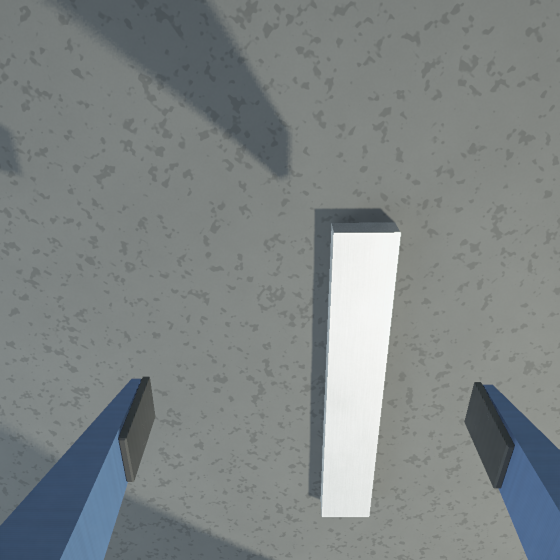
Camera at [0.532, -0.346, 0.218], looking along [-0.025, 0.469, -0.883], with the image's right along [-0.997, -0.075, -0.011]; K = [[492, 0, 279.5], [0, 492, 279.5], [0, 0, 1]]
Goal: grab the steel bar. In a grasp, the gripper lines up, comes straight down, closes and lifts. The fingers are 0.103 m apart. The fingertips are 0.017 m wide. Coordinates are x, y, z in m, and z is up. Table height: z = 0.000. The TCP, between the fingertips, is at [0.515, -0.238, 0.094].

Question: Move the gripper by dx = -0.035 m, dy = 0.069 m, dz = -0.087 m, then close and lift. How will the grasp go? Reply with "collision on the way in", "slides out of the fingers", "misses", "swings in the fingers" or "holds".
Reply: holds

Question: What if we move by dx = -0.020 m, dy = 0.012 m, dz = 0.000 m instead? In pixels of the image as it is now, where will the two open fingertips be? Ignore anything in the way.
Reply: [215, 427] and [519, 432]
